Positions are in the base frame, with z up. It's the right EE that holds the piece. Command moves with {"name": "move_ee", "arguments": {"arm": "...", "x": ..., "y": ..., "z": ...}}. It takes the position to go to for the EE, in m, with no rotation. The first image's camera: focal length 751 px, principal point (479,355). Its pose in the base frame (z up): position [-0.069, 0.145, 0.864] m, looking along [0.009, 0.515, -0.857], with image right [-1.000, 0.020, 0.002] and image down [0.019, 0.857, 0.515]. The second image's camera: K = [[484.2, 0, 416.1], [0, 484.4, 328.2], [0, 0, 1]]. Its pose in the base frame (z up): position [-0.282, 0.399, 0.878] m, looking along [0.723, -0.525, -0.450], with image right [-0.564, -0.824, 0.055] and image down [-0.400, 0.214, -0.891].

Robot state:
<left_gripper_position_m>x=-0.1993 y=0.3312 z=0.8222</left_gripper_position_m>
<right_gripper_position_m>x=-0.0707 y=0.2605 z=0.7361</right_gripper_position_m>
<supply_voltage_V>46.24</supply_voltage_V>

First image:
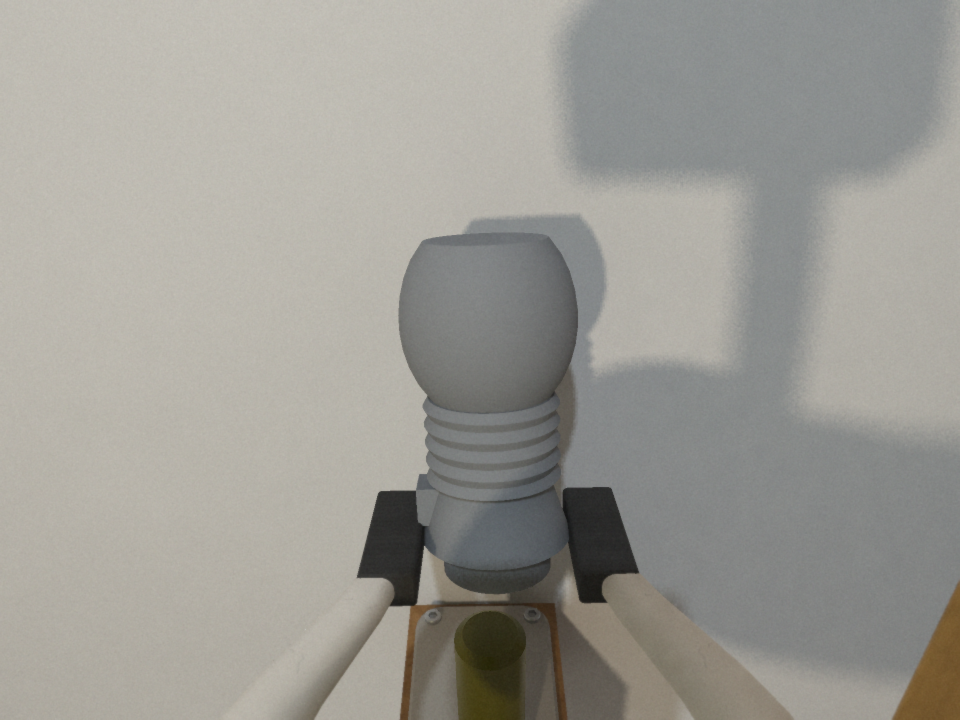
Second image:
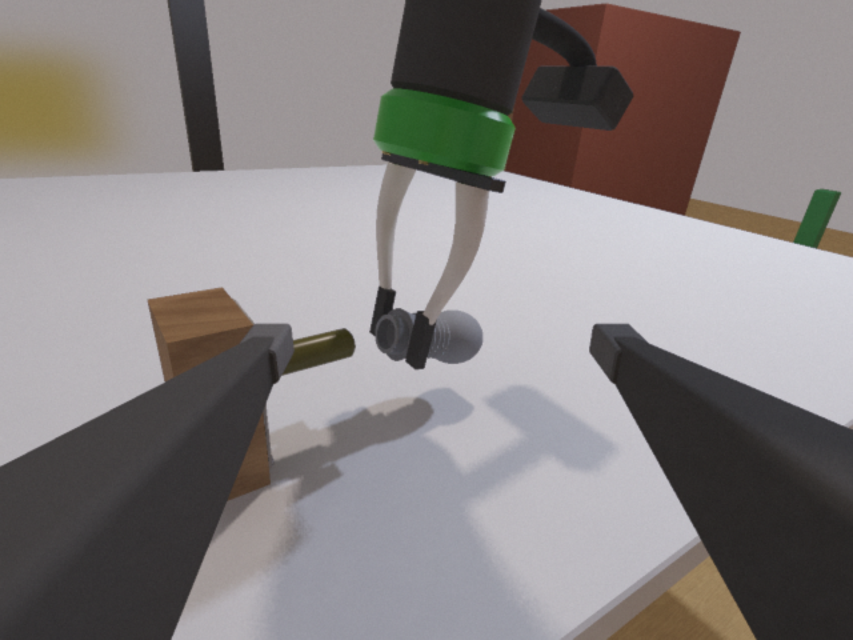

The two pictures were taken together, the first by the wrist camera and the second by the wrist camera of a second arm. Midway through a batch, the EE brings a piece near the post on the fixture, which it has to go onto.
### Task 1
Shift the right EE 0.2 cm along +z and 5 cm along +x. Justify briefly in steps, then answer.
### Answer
Now at x=-0.0707 y=0.2605 z=0.7361
Move by x=0.0500 y=0.0000 z=0.0020
x: -0.0707 + 0.0500 = -0.0207
y: 0.2605 + 0.0000 = 0.2605
z: 0.7361 + 0.0020 = 0.7381
Final answer: {"name": "move_ee", "arguments": {"arm": "right", "x": -0.0207, "y": 0.2605, "z": 0.7381}}
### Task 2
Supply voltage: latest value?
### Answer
46.24 V
